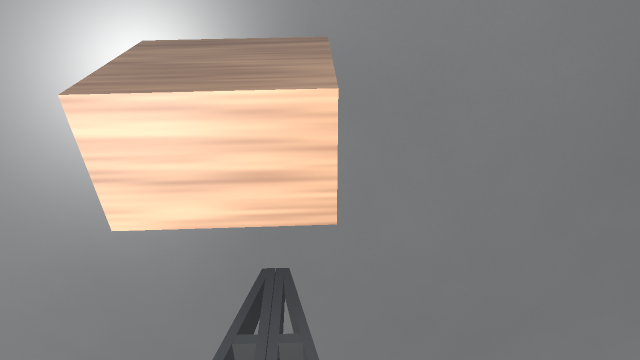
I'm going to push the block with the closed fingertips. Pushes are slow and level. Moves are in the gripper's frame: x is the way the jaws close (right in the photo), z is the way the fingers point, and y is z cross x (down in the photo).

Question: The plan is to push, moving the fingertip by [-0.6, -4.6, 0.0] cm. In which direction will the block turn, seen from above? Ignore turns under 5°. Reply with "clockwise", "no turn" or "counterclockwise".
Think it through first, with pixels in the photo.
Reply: The push goes from [276, 277] to [241, 137].
In the photo, it goes mostly up.
The center of mass is at [230, 124]. Projected to the push's height, it's at [236, 109].
The push's line passes through the center of mass.
Pushing up, through the center of mass, slides it with almost no turn.
Answer: no turn
